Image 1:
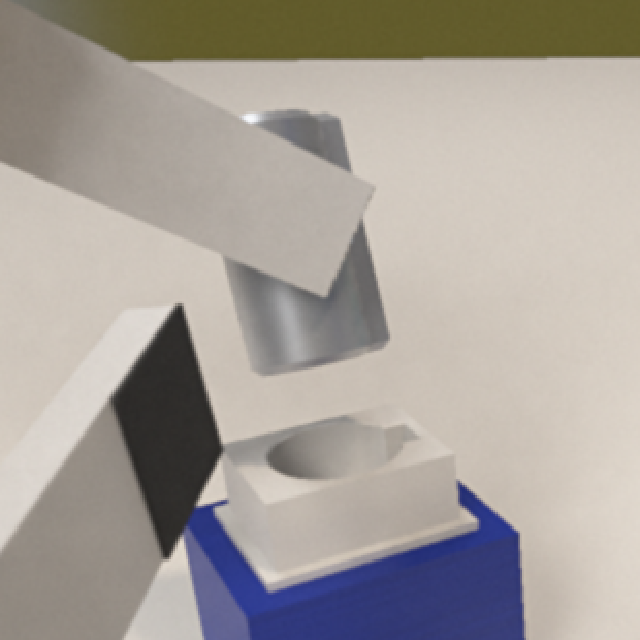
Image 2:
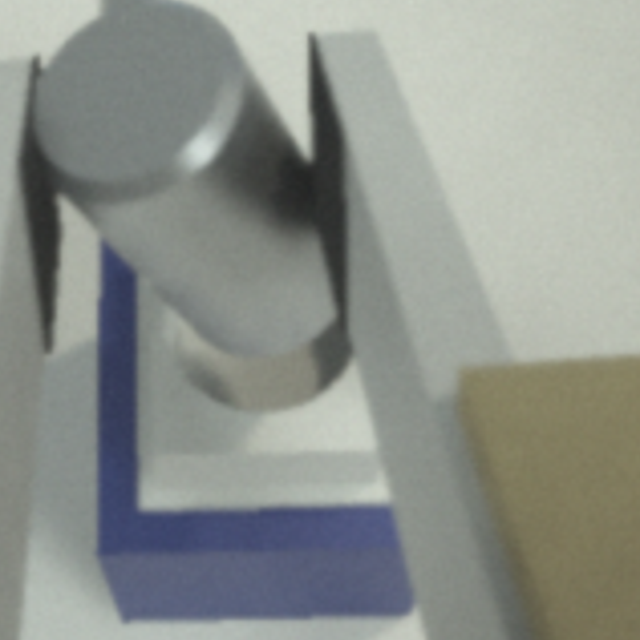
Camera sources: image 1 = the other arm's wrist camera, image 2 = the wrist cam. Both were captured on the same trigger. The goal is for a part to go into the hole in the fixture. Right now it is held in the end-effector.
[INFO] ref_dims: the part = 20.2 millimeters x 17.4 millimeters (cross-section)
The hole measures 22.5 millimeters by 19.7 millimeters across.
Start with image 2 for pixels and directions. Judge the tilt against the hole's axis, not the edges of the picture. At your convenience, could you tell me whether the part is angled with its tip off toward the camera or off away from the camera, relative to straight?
Away

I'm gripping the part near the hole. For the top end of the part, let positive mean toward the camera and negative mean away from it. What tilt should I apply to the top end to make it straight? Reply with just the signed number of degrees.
-2

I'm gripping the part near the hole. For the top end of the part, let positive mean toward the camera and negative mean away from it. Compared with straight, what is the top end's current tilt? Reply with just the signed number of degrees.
2

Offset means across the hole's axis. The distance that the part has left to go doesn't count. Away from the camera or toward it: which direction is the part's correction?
Away from the camera.

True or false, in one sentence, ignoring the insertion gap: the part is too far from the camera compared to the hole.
False, it is not too far from the camera.

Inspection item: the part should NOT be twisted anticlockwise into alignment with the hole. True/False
True

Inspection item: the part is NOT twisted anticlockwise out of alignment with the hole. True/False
False

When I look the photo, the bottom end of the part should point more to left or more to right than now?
left

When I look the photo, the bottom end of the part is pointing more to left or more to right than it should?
right

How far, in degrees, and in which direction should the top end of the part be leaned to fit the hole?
18° to the right
